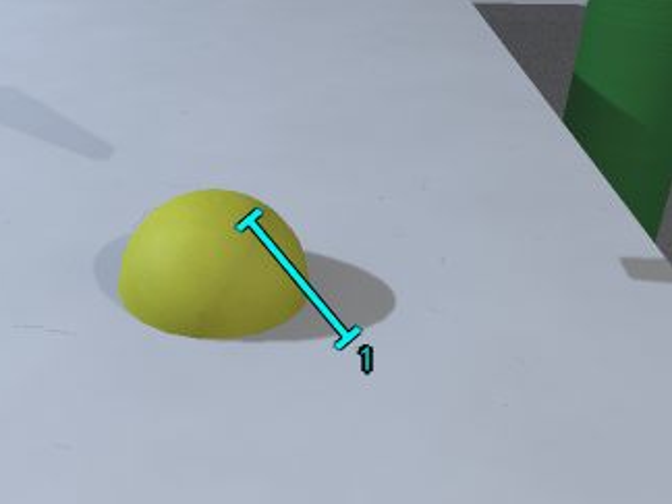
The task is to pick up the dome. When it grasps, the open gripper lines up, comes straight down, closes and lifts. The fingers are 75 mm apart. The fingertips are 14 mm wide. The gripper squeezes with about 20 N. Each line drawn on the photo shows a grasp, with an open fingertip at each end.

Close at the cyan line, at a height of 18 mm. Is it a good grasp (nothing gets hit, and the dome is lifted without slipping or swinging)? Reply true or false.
false
